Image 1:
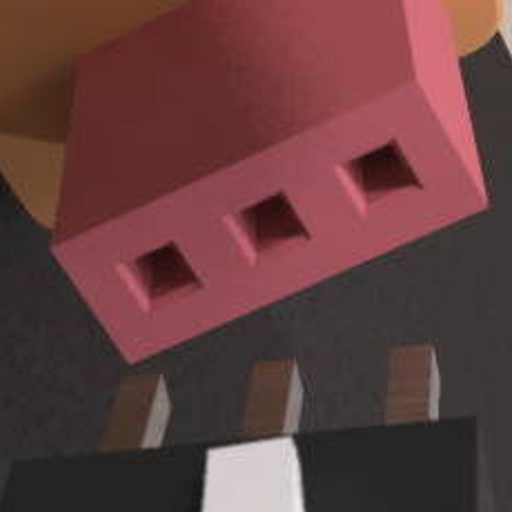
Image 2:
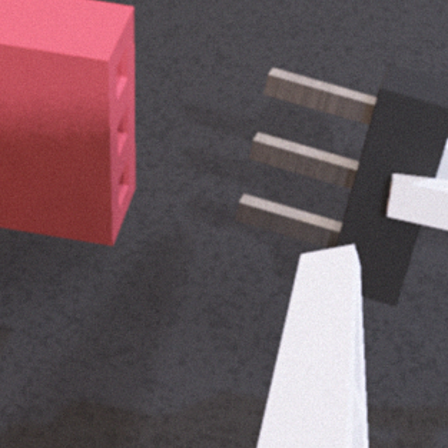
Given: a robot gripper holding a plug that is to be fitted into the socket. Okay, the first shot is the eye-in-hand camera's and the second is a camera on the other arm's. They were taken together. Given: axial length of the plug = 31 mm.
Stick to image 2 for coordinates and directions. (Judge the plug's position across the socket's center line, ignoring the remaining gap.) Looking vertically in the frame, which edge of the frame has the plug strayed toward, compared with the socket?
The top edge

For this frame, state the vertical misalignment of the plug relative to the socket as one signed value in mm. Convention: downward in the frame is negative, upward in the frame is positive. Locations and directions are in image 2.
+1 mm

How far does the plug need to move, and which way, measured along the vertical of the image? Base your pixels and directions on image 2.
1 mm toward the bottom

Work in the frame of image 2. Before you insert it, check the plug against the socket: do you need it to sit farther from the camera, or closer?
Closer

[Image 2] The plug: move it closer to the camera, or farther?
Closer

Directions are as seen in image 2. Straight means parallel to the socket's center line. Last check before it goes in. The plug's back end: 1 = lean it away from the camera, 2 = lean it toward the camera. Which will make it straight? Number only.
1

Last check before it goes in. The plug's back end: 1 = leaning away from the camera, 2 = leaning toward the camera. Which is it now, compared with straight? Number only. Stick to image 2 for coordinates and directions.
2

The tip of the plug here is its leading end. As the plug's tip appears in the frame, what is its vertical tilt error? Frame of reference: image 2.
Tip tilted up

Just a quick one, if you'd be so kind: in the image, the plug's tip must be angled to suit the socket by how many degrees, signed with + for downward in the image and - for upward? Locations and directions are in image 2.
+7°
